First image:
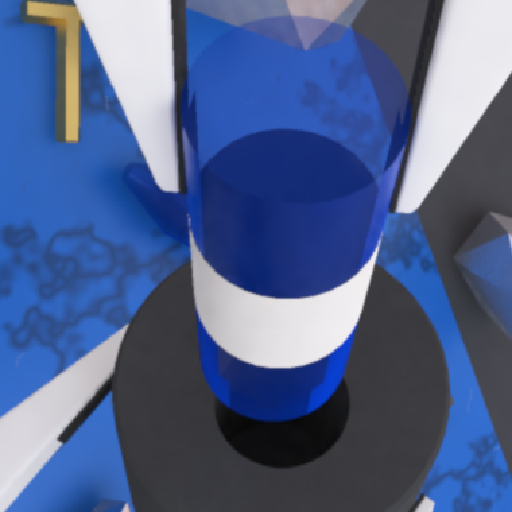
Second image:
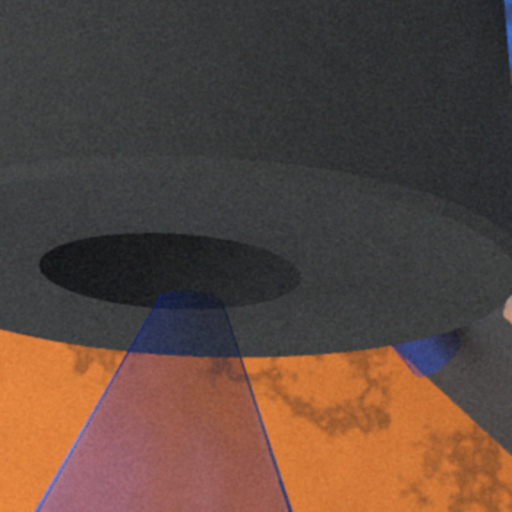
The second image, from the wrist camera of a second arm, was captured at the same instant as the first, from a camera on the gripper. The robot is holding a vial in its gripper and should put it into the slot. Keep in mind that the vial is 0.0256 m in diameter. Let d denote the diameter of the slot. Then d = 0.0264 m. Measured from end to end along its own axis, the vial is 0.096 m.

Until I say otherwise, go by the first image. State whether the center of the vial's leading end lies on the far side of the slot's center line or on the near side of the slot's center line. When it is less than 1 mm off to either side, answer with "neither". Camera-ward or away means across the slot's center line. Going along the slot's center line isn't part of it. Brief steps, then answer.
The first image: leading end at (270, 393), slot at (282, 401)
The second image: leading end at (191, 301), slot at (171, 275)
Let g be the gap along the axis, d the offset away from the first image's camera, and s the offset to the right in the first image
s ≈ -2.5 mm
In the first image it looks 1.3 mm out along the axis: 0.4 g + 0.92 d + 0.01 s = 1.3
In the second image it looks 2.4 mm out along the axis: 0.96 g + 0.23 d + 0.16 s = 2.4
Solving: g = 2.9 mm, d = 0.2 mm
Answer: neither
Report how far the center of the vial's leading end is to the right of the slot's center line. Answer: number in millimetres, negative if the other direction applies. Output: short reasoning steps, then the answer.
Leading end at (270, 393), slot at (282, 401)
Gap along the axis ≈ 2.9 mm
Pushed straight in, it lands at (269, 399)
Its miss has a component of 13.0 px left
Scale that way ≈ 5.14 px/mm
Offset = 13.0 / 5.14 = 2.5 mm
Answer: -2.5
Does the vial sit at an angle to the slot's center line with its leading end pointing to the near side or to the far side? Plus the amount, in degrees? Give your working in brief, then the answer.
Leading end at (270, 393)
50 mm back along its center line: (280, 281)
If it were straight, that would be at (282, 257)
The difference has a component of 23.1 px to the near side
At about 5.72 px/mm, that's 23.1 / 5.72 = 4.0 mm
Its back end leans asin(4.0 / 50) = 5° that way, so its leading end points to the far side
Answer: far side, 5°
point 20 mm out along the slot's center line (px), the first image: (287, 355)
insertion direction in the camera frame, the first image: [-0.11, 0.60, 0.79]
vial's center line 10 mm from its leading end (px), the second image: (180, 403)
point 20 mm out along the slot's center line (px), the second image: (157, 484)
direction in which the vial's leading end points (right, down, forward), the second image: [0.07, -0.86, 0.50]
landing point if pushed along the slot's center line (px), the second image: (193, 272)
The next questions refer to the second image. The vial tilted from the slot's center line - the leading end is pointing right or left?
right
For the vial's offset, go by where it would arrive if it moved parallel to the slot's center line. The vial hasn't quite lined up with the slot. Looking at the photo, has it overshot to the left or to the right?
It has overshot to the right.
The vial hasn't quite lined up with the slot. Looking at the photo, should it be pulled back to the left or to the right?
It should be pulled back to the left.
